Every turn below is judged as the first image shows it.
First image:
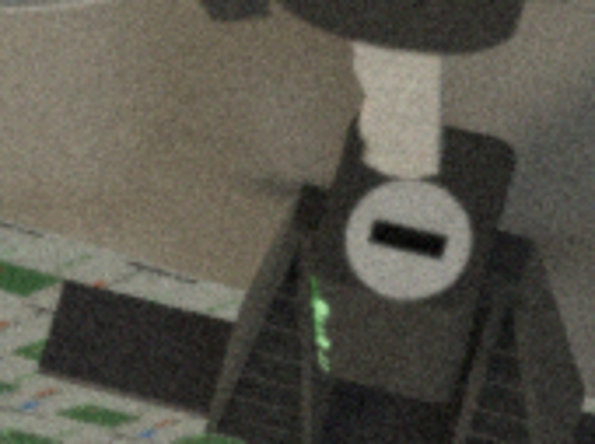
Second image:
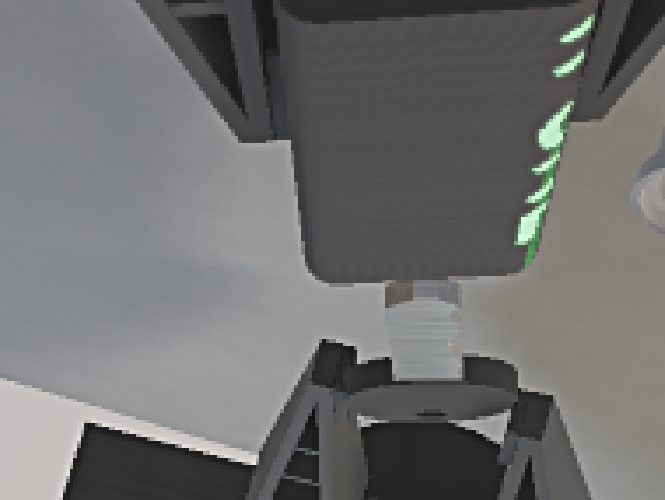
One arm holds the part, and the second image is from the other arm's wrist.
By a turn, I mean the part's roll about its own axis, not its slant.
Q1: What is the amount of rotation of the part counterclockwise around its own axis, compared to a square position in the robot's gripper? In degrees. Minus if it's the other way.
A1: -15
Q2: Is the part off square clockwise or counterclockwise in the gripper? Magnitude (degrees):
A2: clockwise, 15°
